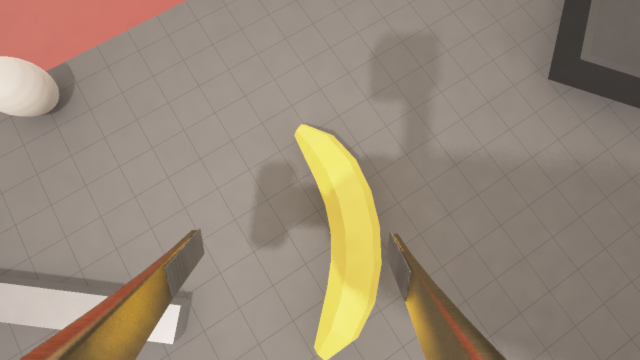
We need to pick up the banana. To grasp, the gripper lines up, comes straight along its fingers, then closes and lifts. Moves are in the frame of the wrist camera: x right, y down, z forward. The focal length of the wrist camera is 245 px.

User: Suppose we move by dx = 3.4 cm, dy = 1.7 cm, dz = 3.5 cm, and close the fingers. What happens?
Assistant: The fingers miss it, and close on air.
